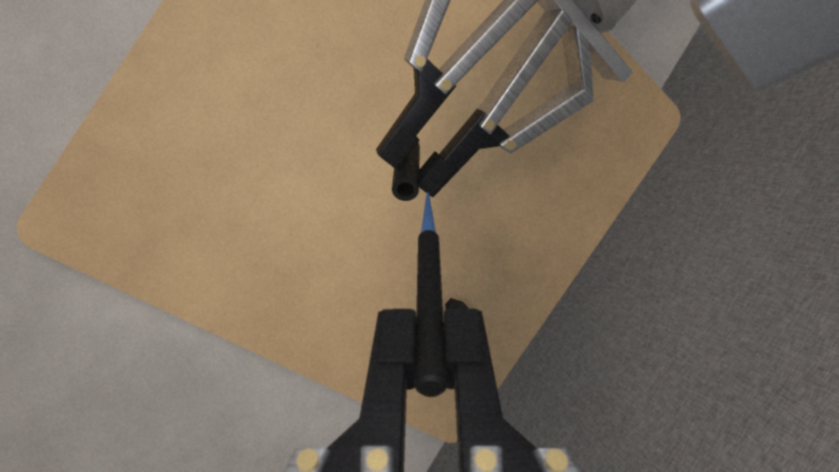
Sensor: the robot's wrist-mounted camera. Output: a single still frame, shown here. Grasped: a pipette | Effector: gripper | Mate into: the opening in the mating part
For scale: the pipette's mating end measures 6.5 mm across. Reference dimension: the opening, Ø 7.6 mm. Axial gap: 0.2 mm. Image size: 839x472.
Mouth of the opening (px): (405, 189)
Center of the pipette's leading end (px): (427, 193)
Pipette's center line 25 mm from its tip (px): (428, 221)
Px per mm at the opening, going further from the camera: 1.9
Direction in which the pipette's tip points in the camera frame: [0.01, -0.53, 0.85]
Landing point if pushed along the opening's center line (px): (427, 193)
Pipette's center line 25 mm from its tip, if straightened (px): (428, 226)
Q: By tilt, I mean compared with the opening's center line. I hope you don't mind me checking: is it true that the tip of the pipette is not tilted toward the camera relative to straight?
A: Yes
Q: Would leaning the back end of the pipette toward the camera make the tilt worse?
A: Yes
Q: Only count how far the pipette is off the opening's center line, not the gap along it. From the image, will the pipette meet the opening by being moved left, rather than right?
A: Yes
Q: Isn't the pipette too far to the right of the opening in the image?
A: Yes
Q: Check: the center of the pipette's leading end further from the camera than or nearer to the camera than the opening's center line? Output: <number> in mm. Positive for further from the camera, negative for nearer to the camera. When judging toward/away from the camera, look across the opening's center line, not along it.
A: 2
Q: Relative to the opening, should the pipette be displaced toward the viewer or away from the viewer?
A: Toward the viewer
